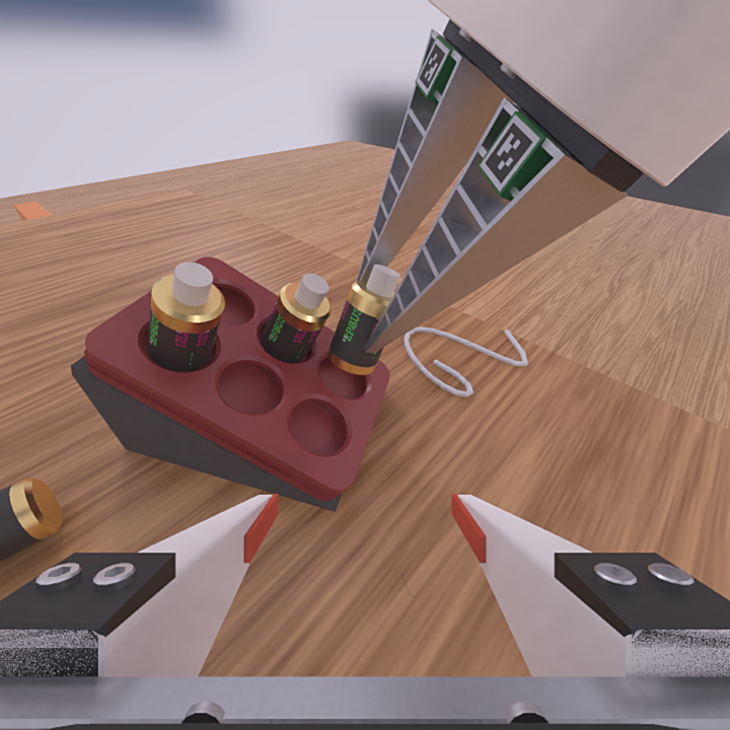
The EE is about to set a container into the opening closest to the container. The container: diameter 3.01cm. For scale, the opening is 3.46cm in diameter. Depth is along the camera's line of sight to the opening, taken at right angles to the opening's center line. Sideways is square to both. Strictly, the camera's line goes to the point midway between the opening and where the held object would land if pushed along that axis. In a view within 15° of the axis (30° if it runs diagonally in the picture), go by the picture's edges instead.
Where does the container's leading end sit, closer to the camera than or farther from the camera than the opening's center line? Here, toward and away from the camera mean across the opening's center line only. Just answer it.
closer
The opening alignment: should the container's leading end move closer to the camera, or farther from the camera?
farther
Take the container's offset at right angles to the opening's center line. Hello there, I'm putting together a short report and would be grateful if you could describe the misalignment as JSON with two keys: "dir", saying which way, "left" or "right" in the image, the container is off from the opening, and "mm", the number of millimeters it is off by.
{"dir": "left", "mm": 1.9}
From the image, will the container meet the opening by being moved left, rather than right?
No
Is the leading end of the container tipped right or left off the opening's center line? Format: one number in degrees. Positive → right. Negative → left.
13
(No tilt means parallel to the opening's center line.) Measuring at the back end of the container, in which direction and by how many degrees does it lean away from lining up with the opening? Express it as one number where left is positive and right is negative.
+13°
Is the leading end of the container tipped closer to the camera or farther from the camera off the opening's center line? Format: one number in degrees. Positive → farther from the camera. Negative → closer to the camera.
-14
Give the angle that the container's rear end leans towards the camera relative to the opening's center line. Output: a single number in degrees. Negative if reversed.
-14
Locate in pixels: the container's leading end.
(350, 362)
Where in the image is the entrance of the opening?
(345, 374)
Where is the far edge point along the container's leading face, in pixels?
(357, 355)
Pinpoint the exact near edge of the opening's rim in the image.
(332, 390)
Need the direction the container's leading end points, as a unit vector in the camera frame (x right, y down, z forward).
[-0.35, 0.81, 0.47]
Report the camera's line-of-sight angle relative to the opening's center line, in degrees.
44°
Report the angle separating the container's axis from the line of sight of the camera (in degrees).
62°
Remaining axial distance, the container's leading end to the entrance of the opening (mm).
12.5 mm
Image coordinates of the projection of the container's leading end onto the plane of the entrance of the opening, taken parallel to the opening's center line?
(341, 373)
